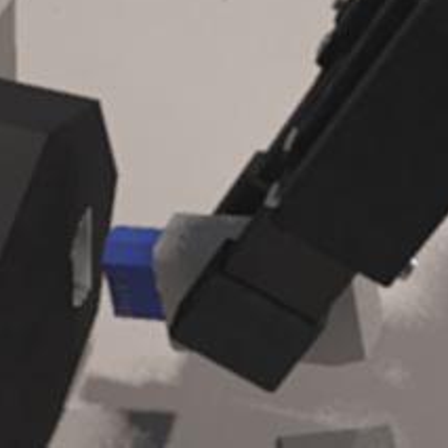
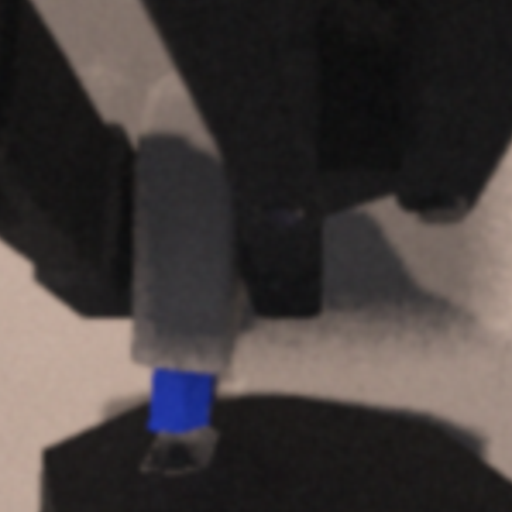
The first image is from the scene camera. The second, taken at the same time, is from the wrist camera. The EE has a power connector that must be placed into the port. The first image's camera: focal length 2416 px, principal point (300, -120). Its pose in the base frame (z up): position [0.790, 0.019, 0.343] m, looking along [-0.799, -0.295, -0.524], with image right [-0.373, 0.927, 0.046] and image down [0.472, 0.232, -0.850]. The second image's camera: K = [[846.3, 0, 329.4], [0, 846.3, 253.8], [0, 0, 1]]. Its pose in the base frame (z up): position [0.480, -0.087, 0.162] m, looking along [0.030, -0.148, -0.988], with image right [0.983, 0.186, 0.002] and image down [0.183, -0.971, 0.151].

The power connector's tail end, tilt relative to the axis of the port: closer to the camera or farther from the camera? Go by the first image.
Closer

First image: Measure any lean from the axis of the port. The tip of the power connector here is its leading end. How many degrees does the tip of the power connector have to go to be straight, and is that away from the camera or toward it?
8°, toward the camera

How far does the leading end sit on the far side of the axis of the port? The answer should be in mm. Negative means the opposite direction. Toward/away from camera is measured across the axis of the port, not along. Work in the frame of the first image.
1.2

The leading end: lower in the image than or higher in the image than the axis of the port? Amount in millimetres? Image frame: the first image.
Lower, 1.2 mm

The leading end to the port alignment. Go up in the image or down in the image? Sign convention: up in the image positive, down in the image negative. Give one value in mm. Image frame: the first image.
1.2

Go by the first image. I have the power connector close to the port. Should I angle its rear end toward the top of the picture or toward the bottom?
Bottom

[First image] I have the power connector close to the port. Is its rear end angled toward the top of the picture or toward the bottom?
Top

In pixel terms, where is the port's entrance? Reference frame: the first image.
(81, 262)

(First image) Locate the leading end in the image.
(115, 276)

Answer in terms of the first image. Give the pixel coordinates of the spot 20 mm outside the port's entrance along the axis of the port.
(179, 285)

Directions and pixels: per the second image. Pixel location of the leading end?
(188, 402)

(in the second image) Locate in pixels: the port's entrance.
(183, 446)

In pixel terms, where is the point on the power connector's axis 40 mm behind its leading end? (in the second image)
(201, 160)

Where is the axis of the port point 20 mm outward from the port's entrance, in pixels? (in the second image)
(192, 325)

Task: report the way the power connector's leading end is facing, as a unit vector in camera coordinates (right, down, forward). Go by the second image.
[-0.10, 0.93, 0.34]

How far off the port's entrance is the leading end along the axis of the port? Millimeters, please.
6.9 mm

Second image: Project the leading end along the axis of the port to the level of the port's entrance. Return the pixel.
(185, 442)

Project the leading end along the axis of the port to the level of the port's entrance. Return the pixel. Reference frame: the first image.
(81, 268)
